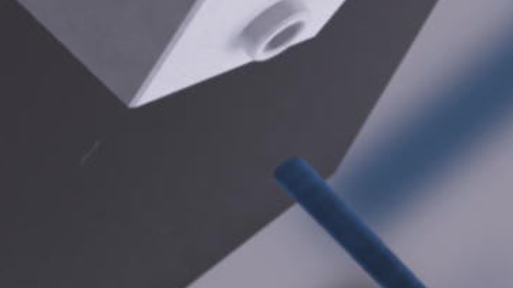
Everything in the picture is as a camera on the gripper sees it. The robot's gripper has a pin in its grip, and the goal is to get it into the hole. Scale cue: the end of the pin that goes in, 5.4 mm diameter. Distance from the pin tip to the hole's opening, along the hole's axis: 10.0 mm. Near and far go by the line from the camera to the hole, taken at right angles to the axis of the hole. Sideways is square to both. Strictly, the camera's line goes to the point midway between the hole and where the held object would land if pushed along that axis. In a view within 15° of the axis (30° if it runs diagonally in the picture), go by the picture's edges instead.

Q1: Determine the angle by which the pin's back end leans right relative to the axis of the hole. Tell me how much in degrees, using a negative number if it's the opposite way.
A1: 0.0
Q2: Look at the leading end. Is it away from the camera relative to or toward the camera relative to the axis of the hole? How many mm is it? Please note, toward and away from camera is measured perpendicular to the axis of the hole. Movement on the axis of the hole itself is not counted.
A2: 15 mm away
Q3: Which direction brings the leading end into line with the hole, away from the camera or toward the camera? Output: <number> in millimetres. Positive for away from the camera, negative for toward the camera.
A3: -15
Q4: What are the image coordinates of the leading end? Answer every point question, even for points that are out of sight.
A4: (283, 163)
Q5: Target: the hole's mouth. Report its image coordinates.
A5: (284, 38)
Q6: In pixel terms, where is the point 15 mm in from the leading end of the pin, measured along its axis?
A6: (355, 237)
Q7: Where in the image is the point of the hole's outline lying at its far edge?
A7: (287, 43)
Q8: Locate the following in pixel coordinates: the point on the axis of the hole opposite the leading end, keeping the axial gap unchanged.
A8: (340, 101)
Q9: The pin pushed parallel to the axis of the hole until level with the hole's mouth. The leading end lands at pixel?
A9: (231, 110)
